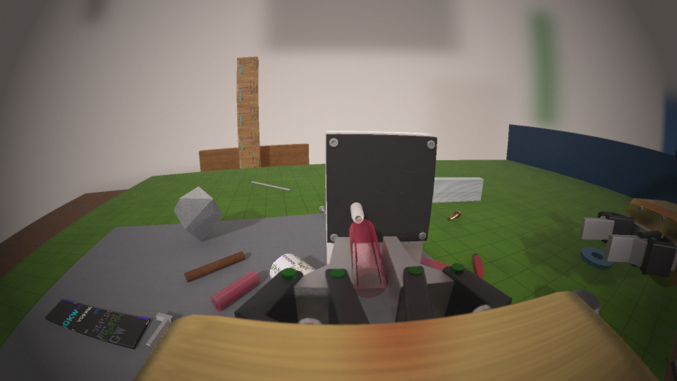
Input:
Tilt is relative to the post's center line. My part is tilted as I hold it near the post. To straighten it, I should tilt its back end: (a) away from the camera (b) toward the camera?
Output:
a

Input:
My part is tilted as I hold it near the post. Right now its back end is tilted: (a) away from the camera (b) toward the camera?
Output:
b

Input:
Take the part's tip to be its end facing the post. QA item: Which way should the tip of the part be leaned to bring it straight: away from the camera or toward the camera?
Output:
The tip should be leaned 2° toward the camera.

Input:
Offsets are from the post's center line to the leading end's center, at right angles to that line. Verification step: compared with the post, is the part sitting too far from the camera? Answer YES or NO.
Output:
NO

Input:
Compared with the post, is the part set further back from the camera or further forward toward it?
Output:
Further forward
